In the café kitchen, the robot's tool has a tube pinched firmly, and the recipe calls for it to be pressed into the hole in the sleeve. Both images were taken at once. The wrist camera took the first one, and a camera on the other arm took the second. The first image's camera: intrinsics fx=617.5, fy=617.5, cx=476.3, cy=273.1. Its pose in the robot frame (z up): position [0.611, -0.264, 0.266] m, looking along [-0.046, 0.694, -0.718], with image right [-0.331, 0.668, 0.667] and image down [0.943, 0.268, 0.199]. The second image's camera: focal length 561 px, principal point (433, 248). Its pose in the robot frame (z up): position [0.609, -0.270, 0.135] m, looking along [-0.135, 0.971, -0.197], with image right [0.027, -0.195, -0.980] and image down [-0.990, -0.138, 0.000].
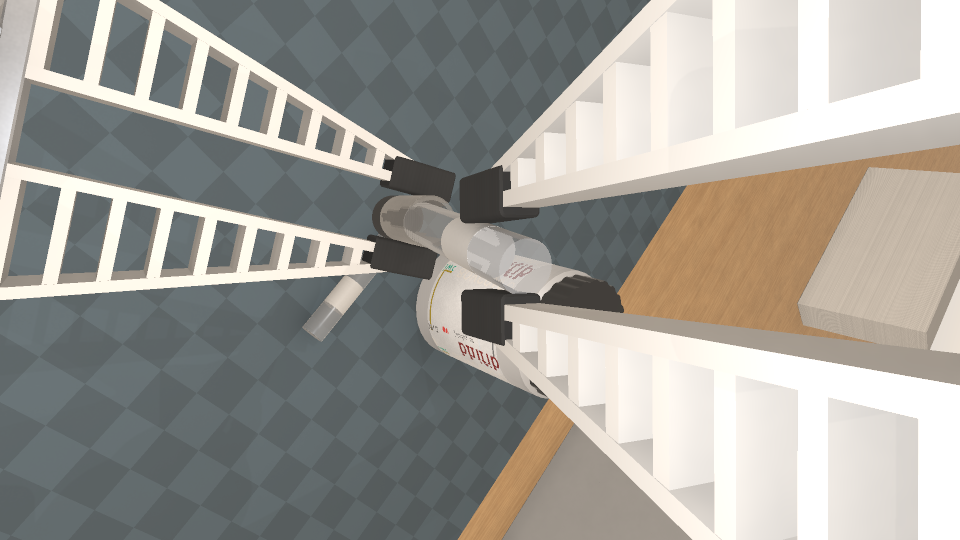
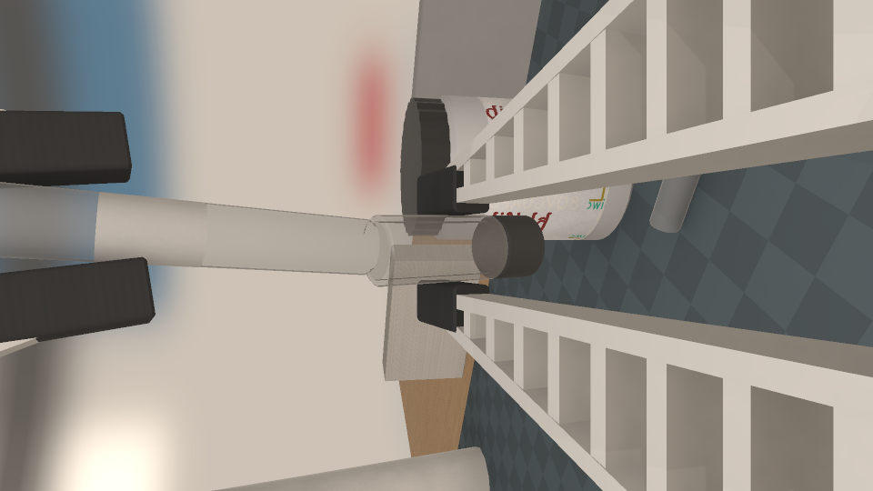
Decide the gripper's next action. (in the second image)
Swing the tube's tail end 6° down in the image, pivoting on its tip. Shift the tube 0.8 mm down in the image and 4.0 mm away from the camera. Then push it straight in.
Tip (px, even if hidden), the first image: (421, 221)
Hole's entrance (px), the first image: (431, 221)
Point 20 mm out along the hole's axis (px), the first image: (455, 224)
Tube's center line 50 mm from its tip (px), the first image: (494, 253)
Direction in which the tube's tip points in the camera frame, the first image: [-0.39, -0.21, 0.89]
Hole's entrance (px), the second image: (375, 251)
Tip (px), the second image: (369, 247)
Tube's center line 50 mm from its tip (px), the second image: (84, 226)
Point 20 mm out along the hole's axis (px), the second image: (283, 254)
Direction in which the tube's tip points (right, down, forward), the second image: [0.87, 0.07, 0.49]
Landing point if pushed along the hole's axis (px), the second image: (384, 247)
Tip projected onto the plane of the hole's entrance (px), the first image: (418, 221)
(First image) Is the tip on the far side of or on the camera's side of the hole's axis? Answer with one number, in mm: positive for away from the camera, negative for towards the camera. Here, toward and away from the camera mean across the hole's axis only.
-4.0
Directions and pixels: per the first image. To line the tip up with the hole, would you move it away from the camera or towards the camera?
Away
